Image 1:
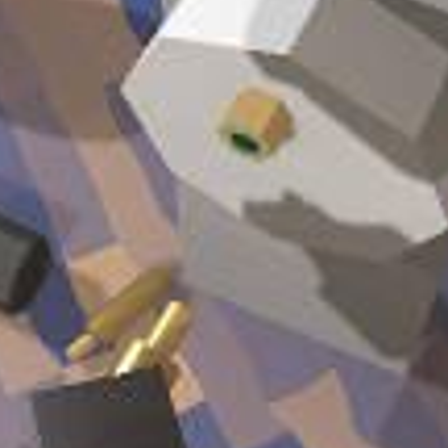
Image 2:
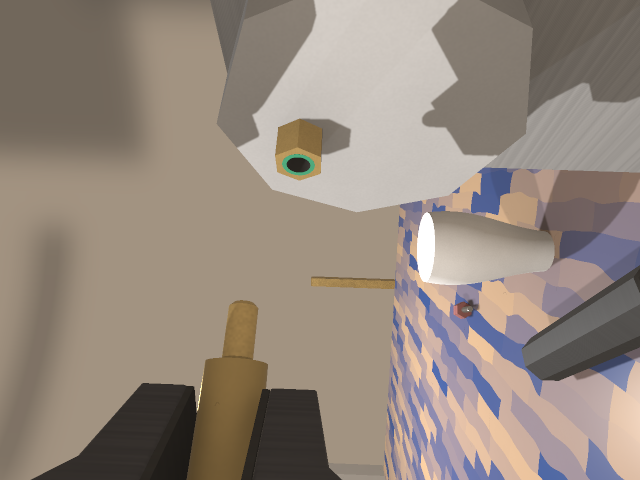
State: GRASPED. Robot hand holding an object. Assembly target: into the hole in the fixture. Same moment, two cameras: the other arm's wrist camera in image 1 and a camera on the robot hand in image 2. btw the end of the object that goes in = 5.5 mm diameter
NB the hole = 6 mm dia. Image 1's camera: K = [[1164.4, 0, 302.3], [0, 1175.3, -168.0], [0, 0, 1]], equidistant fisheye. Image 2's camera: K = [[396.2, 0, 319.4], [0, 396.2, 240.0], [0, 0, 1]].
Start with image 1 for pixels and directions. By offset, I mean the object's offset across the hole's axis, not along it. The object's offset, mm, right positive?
5.2 mm
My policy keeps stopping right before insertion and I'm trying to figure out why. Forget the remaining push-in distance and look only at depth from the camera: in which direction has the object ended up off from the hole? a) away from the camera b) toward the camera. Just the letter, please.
b
